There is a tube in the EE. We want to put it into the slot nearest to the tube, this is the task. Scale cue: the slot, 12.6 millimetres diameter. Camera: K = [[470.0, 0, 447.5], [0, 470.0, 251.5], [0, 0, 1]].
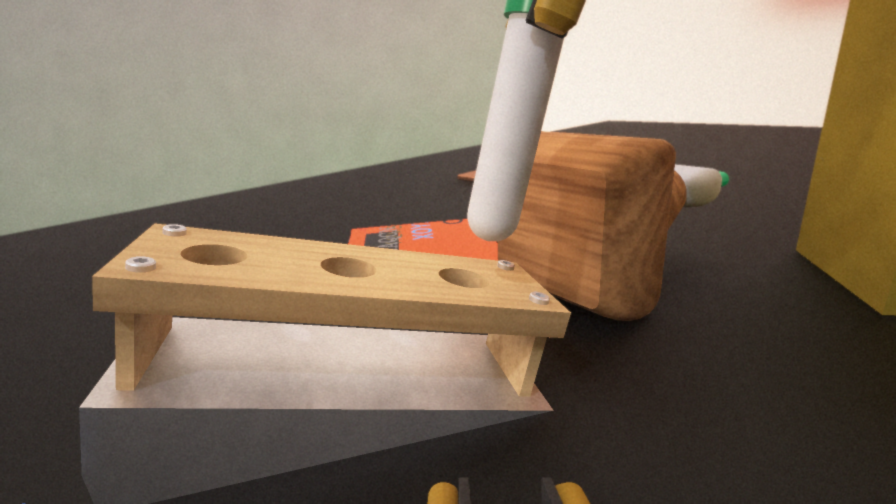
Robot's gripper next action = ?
Shift the tube 3.6 mm left and 2.5 mm away from the camera. Then guide it straight in.

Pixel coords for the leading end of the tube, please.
(487, 240)

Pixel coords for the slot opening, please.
(463, 277)

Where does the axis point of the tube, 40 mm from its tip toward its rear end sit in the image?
(529, 57)

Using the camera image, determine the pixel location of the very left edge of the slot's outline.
(438, 272)

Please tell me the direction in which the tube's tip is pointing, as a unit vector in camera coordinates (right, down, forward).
[-0.19, 0.94, 0.29]

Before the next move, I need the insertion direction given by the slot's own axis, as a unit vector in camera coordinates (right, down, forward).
[-0.19, 0.94, 0.29]

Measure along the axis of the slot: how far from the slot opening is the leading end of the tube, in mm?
11.2 mm

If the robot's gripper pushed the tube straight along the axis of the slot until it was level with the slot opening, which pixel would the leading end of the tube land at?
(477, 284)
